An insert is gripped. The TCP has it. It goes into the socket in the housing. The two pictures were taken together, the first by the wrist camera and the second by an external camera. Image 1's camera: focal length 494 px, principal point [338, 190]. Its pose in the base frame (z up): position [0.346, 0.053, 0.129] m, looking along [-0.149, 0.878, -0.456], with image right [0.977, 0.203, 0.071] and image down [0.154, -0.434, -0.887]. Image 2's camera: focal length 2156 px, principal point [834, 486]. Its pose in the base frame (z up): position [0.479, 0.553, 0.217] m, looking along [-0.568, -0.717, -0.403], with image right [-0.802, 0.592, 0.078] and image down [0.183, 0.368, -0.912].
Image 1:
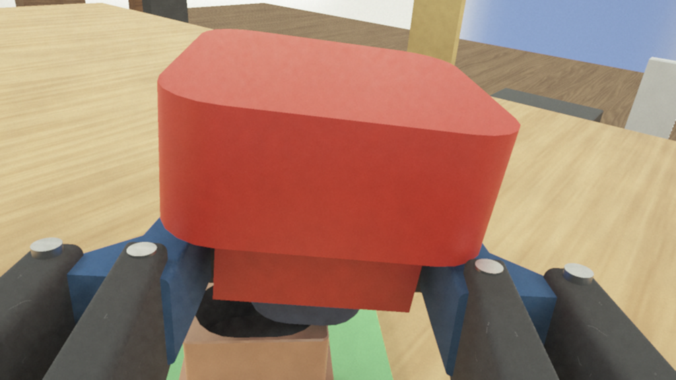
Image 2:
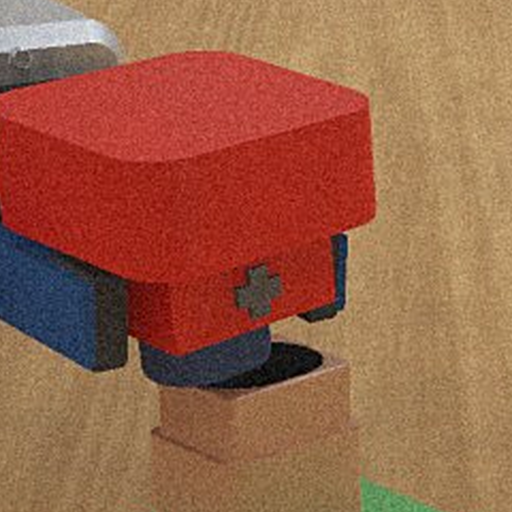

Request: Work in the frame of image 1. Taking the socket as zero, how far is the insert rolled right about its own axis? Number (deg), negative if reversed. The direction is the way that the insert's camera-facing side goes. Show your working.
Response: Across its tip, its midline runs from [251, 294] to [357, 301]
Matched to the socket, that would run from [251, 295] to [357, 300]
So it's rolled about 2° left
So: -2
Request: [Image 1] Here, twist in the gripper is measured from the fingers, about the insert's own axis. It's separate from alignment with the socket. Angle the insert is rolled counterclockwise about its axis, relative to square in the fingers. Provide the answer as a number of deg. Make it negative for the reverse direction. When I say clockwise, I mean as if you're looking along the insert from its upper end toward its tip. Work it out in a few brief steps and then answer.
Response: Across its tip, its midline runs from [251, 294] to [357, 301]
Square in the fingers, that would run from [252, 292] to [358, 304]
So it's rolled about 3° counterclockwise
So: +3
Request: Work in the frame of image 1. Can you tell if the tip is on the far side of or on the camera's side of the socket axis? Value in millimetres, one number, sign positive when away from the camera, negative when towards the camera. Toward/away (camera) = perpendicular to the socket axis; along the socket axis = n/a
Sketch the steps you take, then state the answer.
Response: Image 1: tip at [305, 298], socket at [258, 305]
Image 2: tip at [207, 363], socket at [255, 364]
Let g be the gap along the axis, d the offset away from image 1's camera, and s the offset to the right in image 1
s ≈ 11.3 mm
In image 1 it looks 1.2 mm out along the axis: 0.76 g + 0.65 d - 0.04 s = 1.2
In image 2 it looks 0.5 mm out along the axis: 0.93 g - 0.28 d - 0.22 s = 0.5
Solving: g = 2.9 mm, d = -0.9 mm
So: -0.9
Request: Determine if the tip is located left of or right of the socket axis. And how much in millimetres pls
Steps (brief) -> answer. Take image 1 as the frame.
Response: Tip at [305, 298], socket at [258, 305]
Gap along the axis ≈ 3.0 mm
Pushed straight in, it lands at [304, 307]
Its miss has a component of 46.1 px right
Scale that way ≈ 4.09 px/mm
Offset = 46.1 / 4.09 = 11.3 mm
So: right, 11.3 mm
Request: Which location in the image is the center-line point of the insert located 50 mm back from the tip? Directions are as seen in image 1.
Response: [333, 100]
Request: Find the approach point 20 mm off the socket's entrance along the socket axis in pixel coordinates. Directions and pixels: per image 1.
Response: [258, 236]
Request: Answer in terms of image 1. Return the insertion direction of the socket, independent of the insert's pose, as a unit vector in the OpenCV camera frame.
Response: [-0.07, 0.89, 0.46]
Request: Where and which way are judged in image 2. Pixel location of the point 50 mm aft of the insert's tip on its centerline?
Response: [182, 131]
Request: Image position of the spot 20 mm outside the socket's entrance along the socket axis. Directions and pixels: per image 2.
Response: [252, 275]
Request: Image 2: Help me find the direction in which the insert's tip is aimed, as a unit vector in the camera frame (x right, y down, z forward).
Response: [-0.03, 0.89, 0.46]
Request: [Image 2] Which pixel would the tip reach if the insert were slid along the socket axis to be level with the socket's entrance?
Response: [208, 376]
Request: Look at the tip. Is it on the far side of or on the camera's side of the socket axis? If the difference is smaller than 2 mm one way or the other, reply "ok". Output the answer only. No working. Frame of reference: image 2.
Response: camera's side
